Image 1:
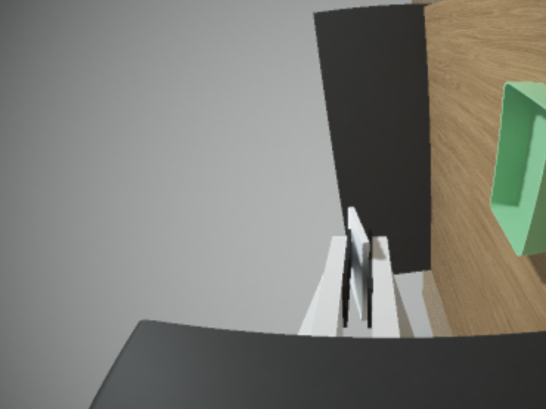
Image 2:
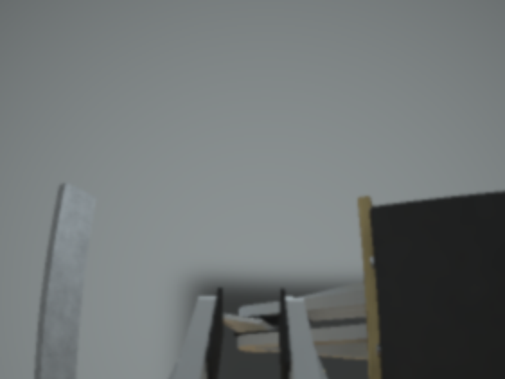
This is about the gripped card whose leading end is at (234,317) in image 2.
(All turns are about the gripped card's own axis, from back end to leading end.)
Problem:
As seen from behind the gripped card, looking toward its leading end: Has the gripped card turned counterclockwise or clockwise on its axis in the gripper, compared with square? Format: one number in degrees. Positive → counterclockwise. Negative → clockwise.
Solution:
12.9
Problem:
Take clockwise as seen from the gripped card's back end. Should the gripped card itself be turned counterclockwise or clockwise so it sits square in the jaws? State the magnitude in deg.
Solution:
Clockwise, 12.9°
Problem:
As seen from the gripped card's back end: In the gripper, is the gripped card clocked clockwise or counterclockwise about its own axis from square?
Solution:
Counterclockwise
